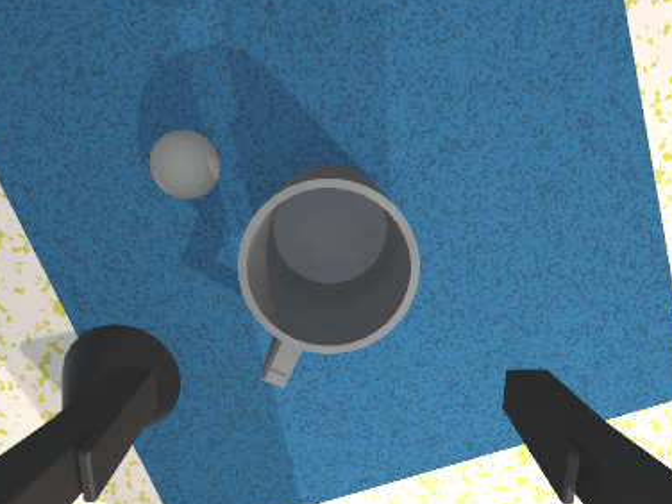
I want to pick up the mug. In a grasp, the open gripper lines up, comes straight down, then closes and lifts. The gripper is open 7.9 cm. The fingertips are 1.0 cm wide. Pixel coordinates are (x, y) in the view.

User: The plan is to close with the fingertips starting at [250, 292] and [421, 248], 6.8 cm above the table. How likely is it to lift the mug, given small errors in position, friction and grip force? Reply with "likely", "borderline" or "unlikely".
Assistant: likely
